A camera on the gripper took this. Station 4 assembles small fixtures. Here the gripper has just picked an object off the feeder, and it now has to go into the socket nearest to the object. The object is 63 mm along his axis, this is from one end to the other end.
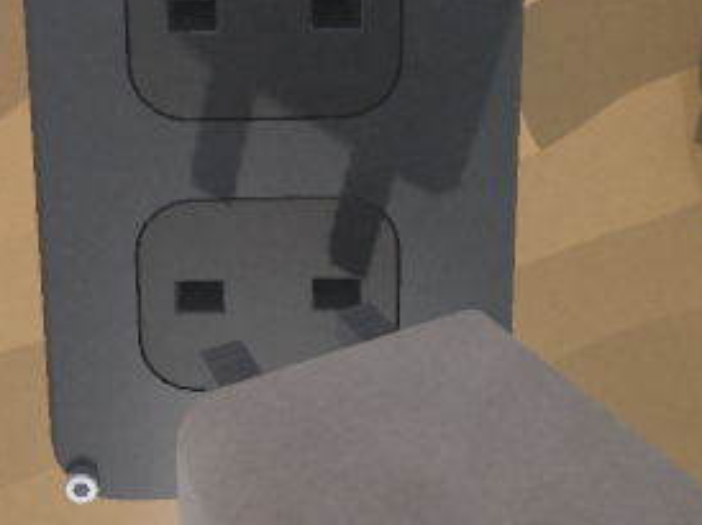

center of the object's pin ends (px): [287, 336]
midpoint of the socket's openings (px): [268, 295]
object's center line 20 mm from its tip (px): [362, 432]
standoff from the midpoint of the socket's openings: 8 mm
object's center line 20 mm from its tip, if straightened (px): [300, 458]
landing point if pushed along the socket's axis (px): [283, 297]
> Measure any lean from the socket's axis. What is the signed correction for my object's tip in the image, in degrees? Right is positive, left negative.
23.1°
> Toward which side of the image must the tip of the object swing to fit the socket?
Right
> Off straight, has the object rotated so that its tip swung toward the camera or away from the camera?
Away from the camera
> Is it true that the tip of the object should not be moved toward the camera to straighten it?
No
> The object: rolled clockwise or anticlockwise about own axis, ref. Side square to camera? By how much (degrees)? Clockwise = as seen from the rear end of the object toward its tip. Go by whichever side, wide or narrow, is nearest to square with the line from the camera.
clockwise, 33.9°
